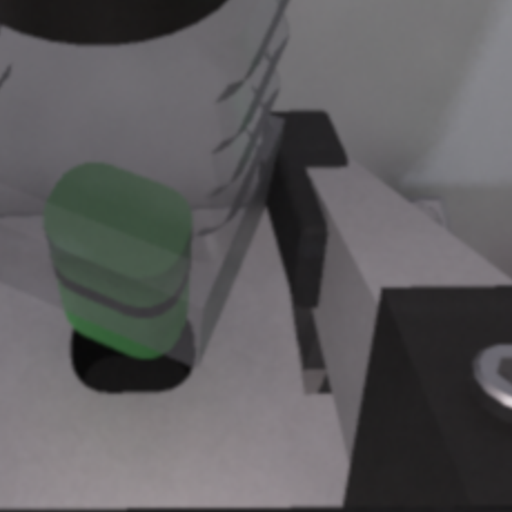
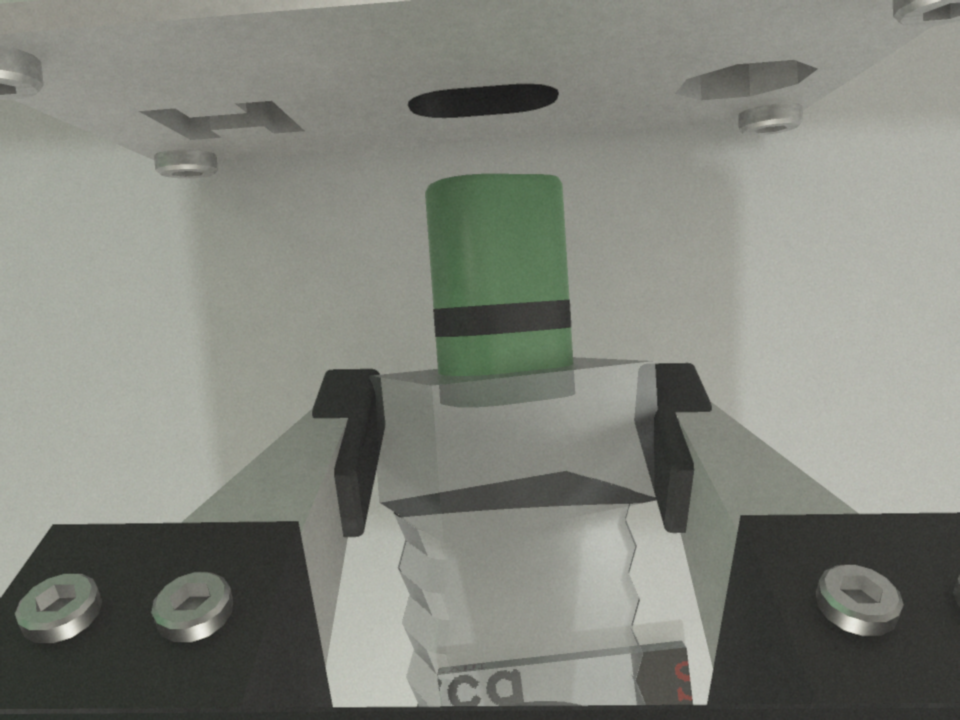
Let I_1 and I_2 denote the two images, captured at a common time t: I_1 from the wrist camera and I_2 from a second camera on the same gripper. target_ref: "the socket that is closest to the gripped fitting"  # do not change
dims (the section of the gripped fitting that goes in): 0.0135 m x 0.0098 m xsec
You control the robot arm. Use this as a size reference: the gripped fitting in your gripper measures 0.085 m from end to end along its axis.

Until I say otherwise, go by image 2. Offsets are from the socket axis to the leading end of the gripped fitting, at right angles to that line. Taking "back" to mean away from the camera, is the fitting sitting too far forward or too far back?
too far back
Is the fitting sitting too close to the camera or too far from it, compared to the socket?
Too far
